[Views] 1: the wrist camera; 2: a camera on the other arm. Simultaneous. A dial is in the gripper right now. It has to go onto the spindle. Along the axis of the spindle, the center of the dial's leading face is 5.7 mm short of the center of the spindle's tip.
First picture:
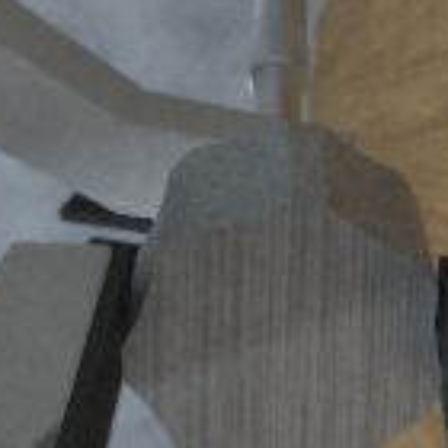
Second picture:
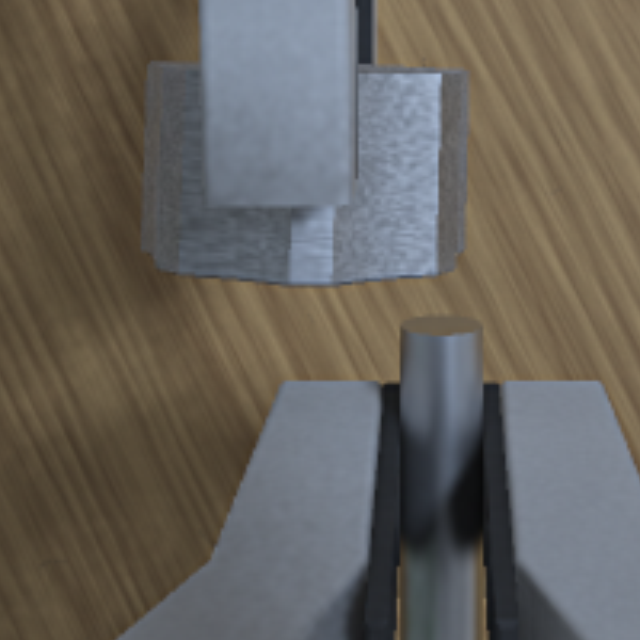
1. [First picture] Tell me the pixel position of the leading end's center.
[283, 251]

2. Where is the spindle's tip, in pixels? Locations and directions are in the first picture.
[270, 324]

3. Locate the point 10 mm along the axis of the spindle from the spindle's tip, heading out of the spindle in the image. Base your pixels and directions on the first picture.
[268, 383]

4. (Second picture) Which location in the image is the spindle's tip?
[441, 325]

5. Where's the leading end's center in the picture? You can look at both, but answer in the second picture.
[305, 255]

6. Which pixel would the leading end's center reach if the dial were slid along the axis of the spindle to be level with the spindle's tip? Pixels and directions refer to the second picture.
[305, 322]

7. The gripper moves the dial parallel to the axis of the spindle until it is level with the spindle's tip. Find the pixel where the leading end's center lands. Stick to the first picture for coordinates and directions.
[284, 222]

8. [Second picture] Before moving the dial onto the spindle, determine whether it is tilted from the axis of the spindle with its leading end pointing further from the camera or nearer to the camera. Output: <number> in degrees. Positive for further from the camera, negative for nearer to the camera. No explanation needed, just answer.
-1

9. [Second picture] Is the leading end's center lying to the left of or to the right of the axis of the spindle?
Left

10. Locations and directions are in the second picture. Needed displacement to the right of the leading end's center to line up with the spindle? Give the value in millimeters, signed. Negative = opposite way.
11.5

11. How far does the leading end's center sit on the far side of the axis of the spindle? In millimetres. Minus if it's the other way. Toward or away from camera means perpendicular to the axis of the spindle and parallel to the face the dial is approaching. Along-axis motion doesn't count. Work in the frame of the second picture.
1.5

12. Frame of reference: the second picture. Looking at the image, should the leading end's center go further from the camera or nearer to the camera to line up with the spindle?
Nearer

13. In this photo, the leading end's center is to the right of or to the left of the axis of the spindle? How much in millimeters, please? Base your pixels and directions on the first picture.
1.1 mm right

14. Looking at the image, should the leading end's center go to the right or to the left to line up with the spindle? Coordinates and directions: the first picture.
Left
